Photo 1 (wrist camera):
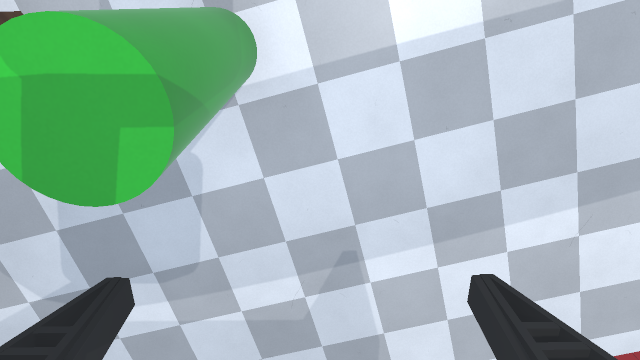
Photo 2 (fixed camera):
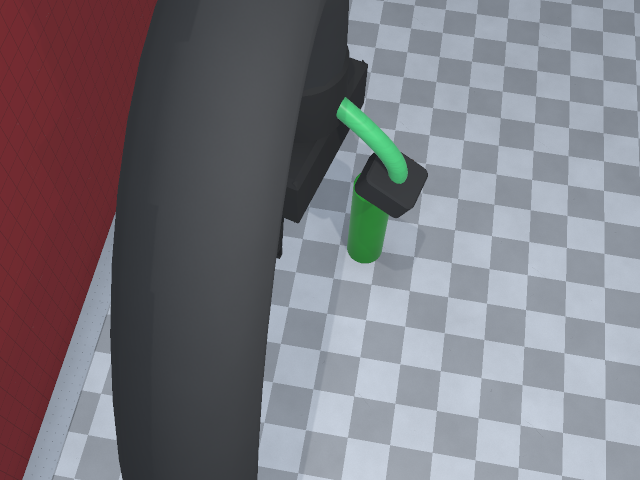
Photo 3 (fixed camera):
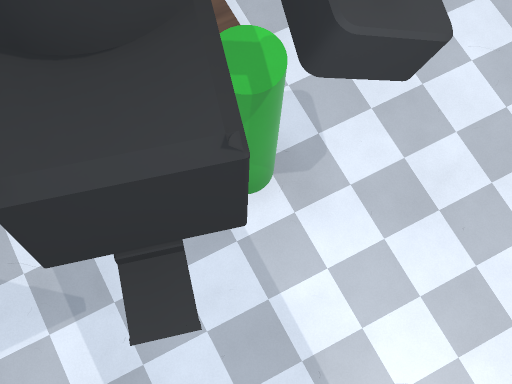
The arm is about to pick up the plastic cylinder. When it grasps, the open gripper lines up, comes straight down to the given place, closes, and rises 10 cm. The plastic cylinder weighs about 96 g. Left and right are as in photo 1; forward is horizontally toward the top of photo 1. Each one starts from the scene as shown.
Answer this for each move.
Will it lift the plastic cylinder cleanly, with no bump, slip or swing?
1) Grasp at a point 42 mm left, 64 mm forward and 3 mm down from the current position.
No.
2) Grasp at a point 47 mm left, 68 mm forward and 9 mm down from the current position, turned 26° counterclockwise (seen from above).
No.
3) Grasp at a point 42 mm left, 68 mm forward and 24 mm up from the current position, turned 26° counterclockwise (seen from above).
No.
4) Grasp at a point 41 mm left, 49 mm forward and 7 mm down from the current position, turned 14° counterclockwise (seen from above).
Yes.
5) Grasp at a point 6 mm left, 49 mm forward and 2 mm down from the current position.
No.
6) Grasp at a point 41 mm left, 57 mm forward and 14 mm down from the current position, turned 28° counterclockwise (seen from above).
Yes.
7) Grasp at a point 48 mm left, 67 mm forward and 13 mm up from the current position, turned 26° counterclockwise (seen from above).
No.
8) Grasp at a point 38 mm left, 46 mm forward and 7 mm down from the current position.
Yes.
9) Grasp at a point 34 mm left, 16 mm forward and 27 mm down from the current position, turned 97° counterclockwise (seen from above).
No.
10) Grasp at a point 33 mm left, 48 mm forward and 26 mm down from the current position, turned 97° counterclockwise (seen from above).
Yes.
